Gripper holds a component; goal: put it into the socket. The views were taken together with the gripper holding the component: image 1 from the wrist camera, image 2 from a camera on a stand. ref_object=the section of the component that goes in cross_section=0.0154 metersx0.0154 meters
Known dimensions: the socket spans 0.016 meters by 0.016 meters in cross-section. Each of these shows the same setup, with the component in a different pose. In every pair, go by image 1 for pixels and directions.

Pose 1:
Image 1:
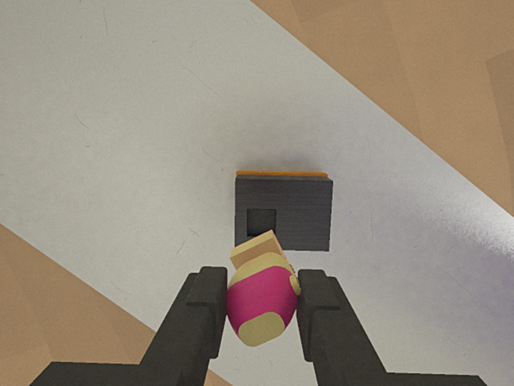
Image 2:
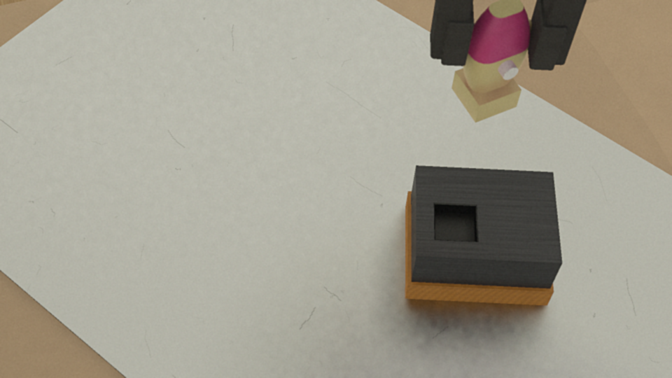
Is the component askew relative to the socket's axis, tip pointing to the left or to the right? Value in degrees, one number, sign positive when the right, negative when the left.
0

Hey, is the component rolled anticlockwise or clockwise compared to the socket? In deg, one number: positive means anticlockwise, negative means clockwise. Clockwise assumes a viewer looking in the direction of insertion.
+28

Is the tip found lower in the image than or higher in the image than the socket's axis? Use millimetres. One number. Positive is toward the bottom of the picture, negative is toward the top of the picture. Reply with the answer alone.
-6.1

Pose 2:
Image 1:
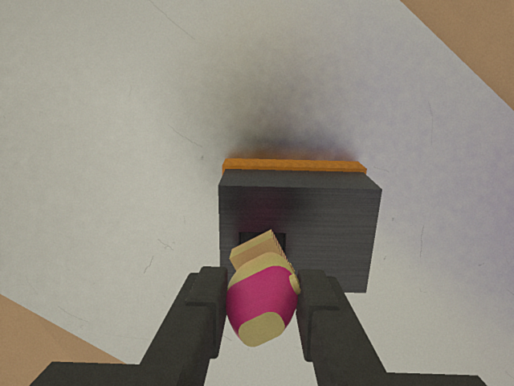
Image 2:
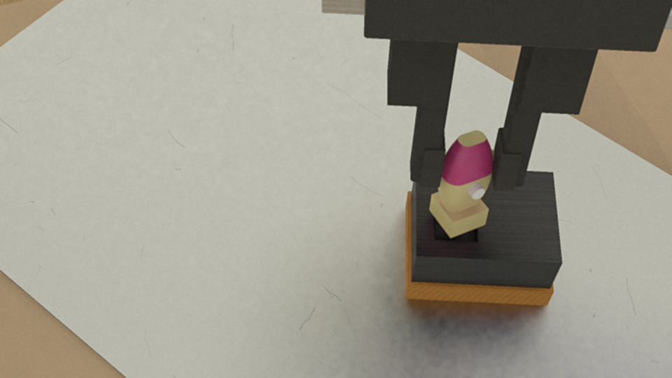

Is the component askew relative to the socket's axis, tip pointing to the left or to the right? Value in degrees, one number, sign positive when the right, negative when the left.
0

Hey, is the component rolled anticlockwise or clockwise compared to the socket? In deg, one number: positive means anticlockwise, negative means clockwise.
+29

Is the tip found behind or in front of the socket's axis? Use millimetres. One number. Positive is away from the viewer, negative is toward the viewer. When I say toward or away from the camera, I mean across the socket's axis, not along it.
0.0

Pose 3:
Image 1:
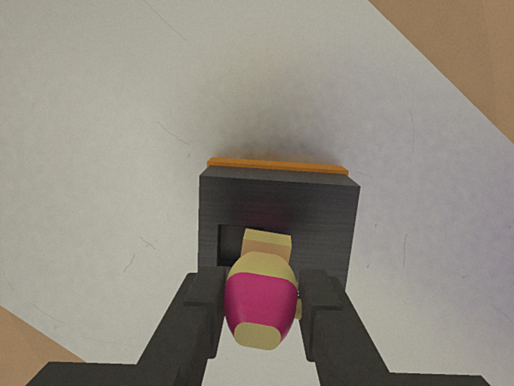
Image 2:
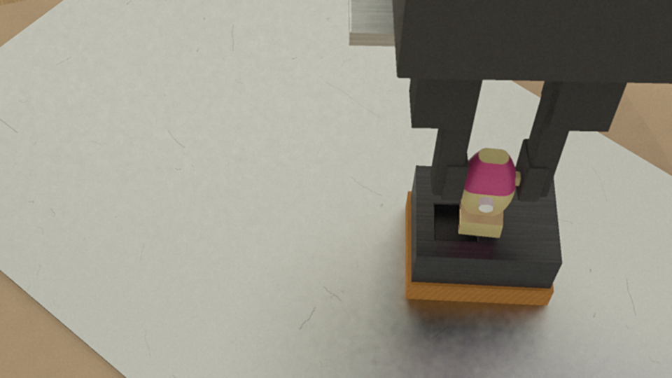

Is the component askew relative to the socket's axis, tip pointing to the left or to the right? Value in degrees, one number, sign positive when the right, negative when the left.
+2

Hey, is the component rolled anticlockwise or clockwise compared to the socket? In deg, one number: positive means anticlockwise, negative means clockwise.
-5
